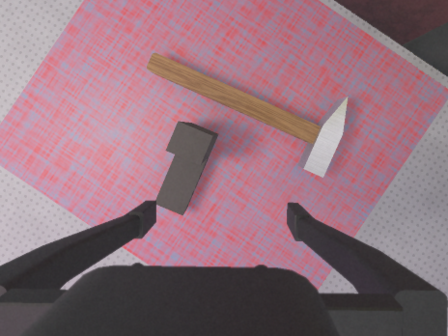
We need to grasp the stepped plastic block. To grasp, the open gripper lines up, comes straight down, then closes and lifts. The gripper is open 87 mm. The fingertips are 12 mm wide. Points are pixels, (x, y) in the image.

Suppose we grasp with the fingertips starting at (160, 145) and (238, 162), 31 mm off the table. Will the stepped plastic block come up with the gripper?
Yes
